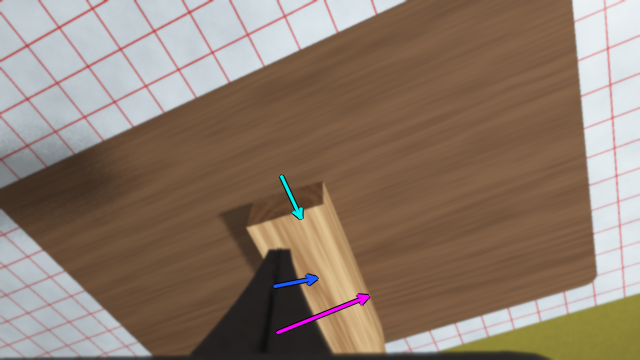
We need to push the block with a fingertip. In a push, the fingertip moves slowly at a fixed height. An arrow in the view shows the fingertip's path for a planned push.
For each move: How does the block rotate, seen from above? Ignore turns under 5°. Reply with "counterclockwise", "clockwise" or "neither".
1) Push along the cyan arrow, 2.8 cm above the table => neither
